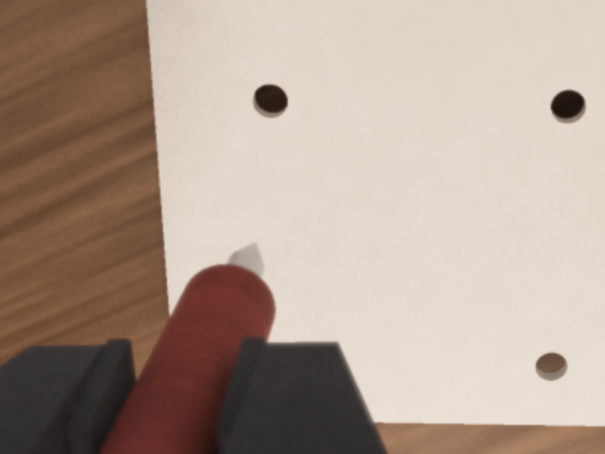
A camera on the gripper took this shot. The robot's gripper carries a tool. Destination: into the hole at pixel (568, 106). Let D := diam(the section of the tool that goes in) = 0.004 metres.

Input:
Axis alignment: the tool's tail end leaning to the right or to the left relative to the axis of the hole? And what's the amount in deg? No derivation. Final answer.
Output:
left, 1°

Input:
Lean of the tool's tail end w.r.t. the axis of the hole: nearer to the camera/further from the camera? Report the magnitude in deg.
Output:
nearer, 2°

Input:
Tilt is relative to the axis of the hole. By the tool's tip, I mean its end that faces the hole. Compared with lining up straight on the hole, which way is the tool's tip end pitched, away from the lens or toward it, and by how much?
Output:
Away from the lens, 2°

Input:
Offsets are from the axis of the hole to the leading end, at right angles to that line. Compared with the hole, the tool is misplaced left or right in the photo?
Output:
Left

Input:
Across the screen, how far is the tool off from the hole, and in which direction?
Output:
40.6 mm to the left

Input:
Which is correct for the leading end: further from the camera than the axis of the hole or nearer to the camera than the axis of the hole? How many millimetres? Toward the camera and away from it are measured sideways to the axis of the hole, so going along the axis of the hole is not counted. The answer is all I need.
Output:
nearer, 2.4 mm

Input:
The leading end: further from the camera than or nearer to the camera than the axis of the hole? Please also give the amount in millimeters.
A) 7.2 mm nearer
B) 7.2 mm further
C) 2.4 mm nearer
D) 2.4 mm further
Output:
C
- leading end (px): (254, 244)
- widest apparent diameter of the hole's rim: 36 px
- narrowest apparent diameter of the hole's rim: 33 px
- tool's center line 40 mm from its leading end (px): (174, 435)
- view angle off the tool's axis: 24°
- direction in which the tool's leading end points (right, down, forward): [0.02, -0.36, 0.93]
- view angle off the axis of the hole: 19°

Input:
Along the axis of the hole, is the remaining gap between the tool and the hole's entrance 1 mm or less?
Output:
no
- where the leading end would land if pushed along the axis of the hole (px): (305, 93)
